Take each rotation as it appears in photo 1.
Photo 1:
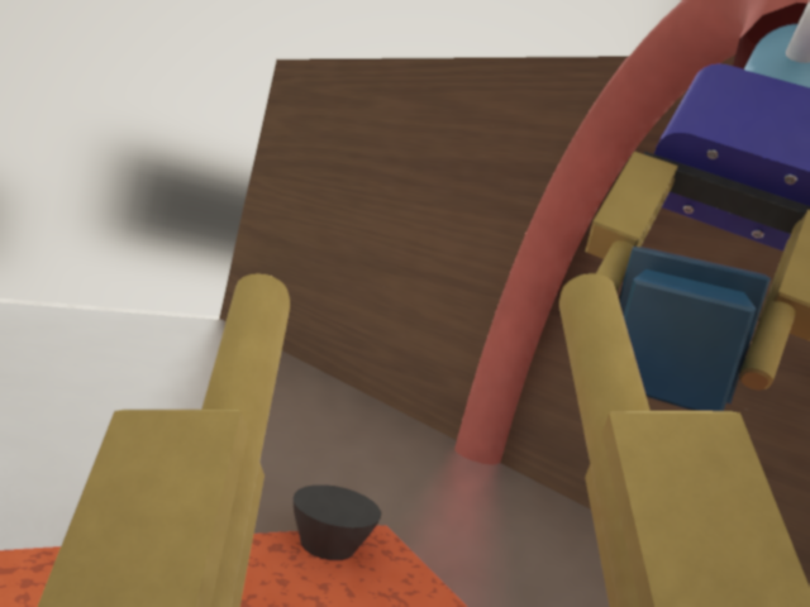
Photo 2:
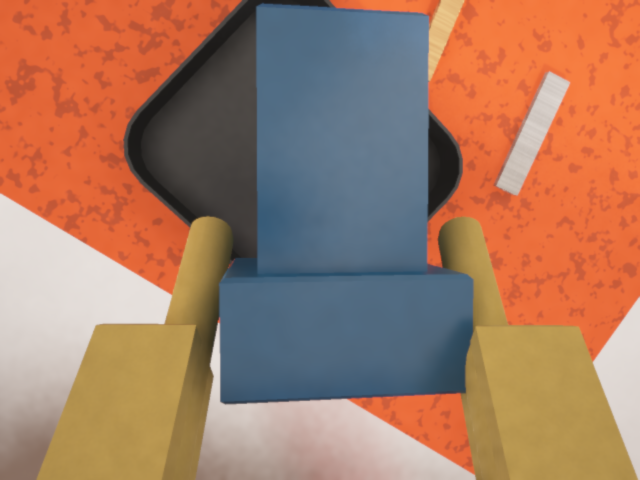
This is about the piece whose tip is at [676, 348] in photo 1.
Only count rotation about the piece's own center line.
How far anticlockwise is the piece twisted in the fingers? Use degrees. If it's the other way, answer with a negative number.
9
